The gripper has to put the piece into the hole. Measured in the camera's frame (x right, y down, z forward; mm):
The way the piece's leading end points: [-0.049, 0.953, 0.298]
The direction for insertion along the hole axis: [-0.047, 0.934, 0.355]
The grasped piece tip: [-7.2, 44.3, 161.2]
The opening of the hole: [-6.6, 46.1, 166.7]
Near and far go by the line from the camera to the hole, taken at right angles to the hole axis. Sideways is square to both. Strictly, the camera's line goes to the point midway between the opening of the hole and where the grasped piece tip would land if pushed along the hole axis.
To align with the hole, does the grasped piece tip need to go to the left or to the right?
Right

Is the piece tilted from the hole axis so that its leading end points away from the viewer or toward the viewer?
Toward

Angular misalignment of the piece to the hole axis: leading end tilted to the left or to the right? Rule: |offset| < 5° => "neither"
neither

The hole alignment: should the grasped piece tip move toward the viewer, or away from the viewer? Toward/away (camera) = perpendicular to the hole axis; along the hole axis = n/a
Away
